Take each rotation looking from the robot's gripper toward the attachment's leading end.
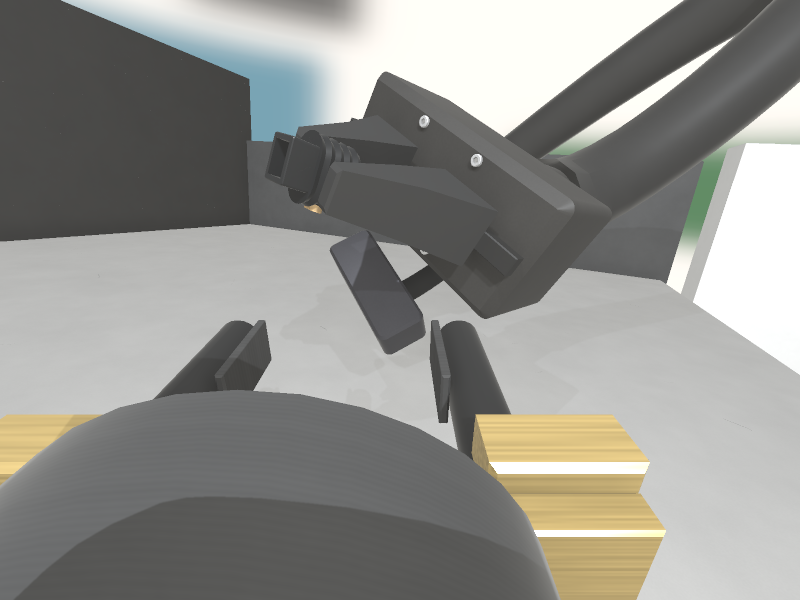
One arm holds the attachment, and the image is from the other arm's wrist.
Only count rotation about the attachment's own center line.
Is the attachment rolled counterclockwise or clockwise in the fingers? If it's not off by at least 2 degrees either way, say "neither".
Clockwise
